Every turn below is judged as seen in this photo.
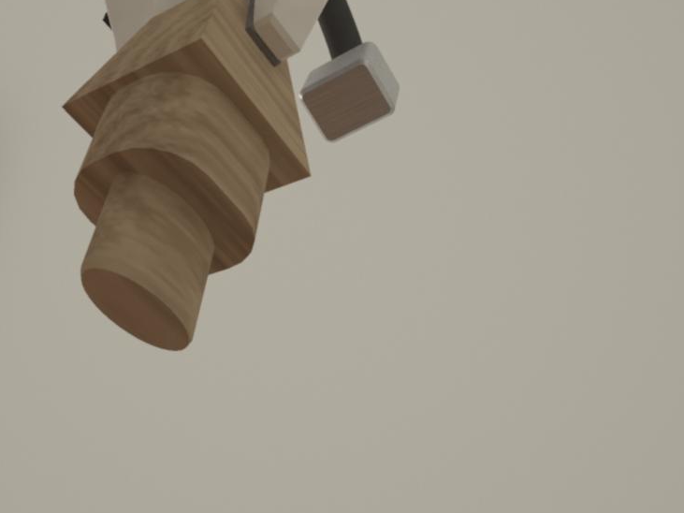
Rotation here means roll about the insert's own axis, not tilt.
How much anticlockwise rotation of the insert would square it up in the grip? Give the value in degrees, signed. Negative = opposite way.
2

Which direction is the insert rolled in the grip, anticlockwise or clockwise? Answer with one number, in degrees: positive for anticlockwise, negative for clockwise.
-2
